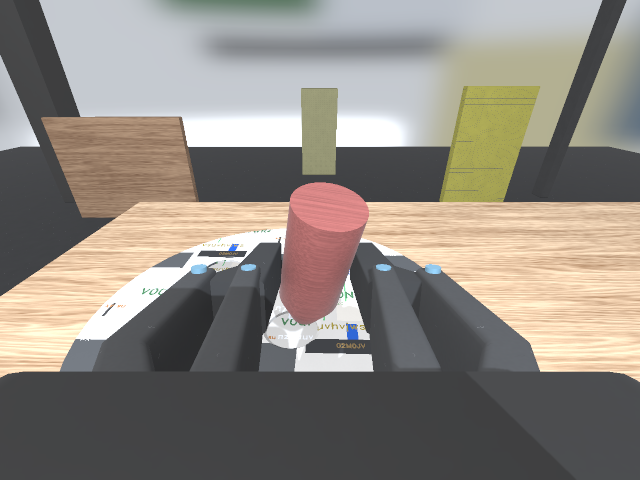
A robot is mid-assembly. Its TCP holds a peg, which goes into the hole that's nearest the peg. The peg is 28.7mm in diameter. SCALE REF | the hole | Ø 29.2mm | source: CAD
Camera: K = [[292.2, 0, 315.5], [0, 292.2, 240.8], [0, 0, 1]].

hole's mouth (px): (292, 325)
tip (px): (304, 312)
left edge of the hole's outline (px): (266, 327)
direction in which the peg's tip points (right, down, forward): [-0.16, 0.72, 0.68]
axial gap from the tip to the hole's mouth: 16.4 mm
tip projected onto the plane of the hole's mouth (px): (305, 335)
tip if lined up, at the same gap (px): (290, 302)
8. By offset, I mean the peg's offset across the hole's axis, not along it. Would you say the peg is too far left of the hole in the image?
No
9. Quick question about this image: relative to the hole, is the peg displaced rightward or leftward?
It's displaced rightward.
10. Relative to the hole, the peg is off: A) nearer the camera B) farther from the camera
A
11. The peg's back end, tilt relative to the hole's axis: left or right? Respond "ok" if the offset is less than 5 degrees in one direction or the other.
right
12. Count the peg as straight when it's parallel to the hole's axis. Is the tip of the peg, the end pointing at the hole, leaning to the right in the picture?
No
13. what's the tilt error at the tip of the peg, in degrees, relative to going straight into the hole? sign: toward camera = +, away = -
-16°
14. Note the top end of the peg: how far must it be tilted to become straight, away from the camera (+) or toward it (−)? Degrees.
16°
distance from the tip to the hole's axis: 10.6 mm
